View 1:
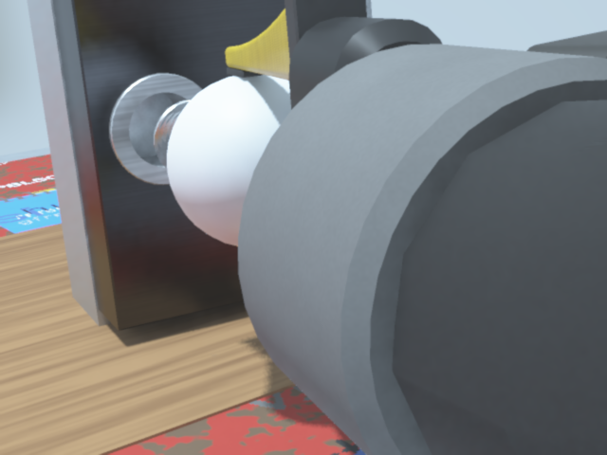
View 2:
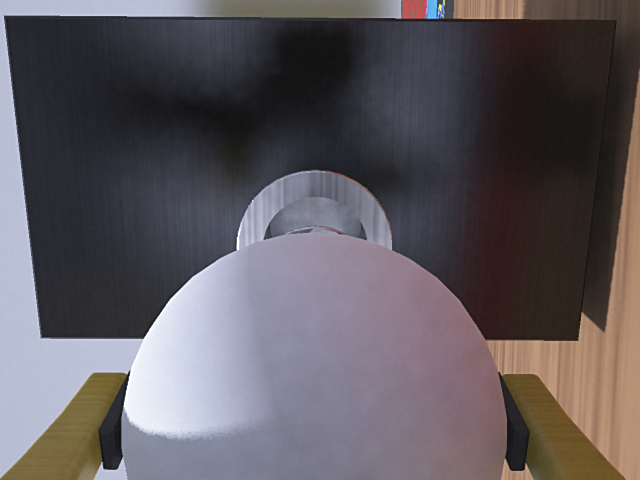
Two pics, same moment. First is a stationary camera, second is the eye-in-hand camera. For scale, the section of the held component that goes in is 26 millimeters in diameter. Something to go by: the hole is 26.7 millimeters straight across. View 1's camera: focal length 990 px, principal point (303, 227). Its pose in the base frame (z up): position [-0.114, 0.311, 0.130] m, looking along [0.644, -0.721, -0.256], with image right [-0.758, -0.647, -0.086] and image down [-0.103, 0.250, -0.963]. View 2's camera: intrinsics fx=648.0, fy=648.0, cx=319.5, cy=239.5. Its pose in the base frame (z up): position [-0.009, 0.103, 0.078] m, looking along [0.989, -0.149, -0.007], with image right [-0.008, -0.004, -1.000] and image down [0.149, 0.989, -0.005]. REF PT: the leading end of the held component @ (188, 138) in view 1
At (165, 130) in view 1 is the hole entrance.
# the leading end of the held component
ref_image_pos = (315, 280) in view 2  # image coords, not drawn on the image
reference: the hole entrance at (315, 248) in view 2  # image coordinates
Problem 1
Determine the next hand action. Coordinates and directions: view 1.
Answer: It's lined up and straight, so guide it straight in.
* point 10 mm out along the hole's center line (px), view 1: (174, 133)
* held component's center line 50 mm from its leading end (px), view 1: (245, 158)
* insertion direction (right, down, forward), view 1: [-0.43, -0.19, 0.88]
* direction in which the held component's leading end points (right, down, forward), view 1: [-0.43, -0.20, 0.88]
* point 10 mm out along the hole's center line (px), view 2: (315, 260)
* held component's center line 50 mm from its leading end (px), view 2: (314, 394)
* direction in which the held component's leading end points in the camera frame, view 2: [-0.01, -0.26, 0.96]
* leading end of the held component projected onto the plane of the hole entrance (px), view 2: (315, 248)
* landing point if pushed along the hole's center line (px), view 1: (165, 130)
